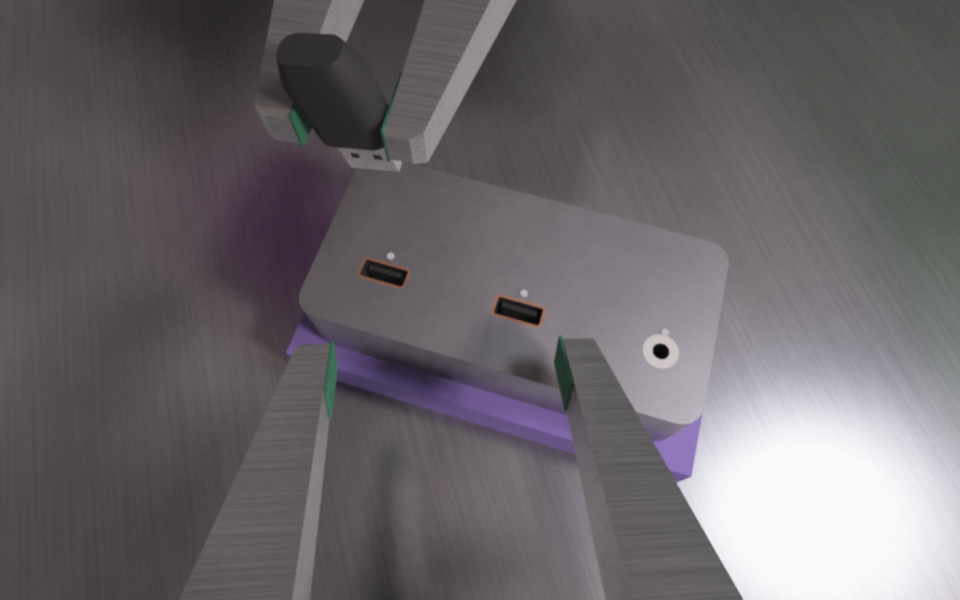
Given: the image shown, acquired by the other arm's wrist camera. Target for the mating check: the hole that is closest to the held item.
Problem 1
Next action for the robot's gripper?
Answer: Swing the held item's tail end 10° right, pivoting on its bottom. Turn it 5° clockwise, as seen from its tail end. Shift the held item 7 mm left and 9 mm toward the camera. Then slide it straight in.
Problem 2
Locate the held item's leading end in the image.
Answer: (377, 161)
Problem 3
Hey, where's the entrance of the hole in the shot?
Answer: (384, 273)
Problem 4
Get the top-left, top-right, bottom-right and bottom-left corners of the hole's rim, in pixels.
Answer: (366, 259), (408, 271), (402, 287), (359, 275)
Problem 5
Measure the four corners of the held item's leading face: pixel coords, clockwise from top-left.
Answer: (355, 150), (404, 155), (399, 172), (350, 167)
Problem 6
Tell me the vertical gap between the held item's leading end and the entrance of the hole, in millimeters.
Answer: 37
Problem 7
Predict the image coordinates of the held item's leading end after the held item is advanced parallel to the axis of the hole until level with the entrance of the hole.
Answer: (398, 239)
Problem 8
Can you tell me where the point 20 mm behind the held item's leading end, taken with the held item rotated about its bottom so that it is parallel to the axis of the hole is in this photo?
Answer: (361, 101)
